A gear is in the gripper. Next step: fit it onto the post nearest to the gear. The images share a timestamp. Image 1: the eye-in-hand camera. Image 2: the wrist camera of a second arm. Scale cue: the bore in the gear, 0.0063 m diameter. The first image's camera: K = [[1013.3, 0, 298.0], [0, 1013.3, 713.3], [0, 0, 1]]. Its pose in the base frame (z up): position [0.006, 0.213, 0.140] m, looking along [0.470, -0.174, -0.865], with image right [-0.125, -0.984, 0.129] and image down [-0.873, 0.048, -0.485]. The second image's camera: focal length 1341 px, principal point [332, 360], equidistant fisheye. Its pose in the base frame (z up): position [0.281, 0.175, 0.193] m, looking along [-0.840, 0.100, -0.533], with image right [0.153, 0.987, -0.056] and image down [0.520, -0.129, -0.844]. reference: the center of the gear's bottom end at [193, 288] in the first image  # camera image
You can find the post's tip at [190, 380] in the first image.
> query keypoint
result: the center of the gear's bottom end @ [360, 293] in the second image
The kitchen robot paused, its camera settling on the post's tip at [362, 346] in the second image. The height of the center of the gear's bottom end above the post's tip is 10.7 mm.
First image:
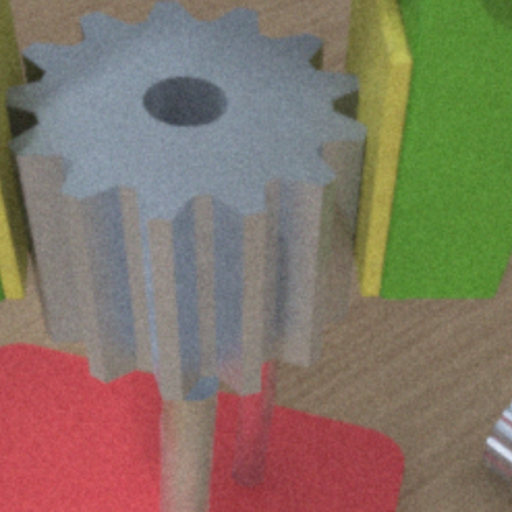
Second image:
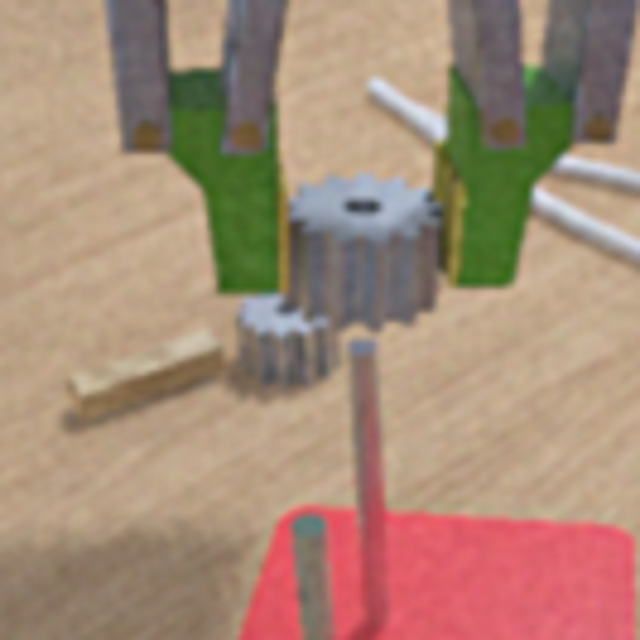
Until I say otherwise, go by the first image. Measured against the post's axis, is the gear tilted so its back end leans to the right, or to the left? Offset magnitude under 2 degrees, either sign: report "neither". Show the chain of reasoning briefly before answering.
Lower end at [193, 288]
10 mm back along its center line: [189, 182]
If it were straight, that would be at [198, 182]
The difference has a component of 9.6 px to the left
At about 12.6 px/mm, that's 9.6 / 12.6 = 0.8 mm
Its back end leans asin(0.8 / 10) = 5° that way, so its lower end points to the right
=> left
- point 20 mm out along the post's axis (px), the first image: [199, 190]
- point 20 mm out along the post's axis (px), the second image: [357, 245]
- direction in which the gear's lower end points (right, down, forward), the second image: [-0.02, 0.85, 0.52]
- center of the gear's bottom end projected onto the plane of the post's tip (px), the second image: [362, 346]
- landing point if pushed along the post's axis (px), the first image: [189, 380]

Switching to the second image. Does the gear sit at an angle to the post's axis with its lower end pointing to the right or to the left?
left

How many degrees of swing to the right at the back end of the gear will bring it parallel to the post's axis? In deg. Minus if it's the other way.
-4
